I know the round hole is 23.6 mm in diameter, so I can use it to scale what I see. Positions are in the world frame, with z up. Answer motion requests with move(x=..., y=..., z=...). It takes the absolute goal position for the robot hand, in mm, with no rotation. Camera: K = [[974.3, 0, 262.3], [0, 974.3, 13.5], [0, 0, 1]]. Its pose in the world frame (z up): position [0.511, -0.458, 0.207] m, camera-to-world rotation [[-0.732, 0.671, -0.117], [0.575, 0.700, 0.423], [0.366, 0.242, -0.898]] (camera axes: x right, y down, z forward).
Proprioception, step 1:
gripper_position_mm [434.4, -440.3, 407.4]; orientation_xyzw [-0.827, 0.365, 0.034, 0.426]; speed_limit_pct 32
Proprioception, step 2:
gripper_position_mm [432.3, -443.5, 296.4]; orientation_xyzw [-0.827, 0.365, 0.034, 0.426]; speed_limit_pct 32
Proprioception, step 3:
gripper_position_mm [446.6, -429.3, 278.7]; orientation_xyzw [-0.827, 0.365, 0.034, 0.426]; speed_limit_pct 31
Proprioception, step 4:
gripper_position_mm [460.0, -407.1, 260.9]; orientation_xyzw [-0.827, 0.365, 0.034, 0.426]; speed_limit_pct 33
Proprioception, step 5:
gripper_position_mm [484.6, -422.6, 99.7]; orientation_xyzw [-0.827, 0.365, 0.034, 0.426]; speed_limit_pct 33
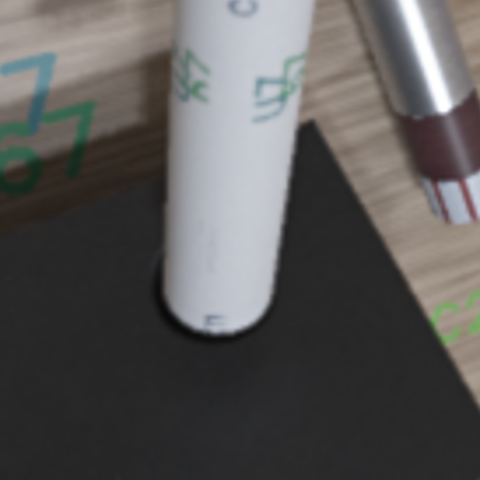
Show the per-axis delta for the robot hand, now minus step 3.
[38.0, 6.7, -179.0]
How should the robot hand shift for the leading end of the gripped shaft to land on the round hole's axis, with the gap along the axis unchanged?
move(x=481.0, y=-425.2, z=93.8)
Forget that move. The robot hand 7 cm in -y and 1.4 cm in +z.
move(x=484.6, y=-492.6, z=113.7)
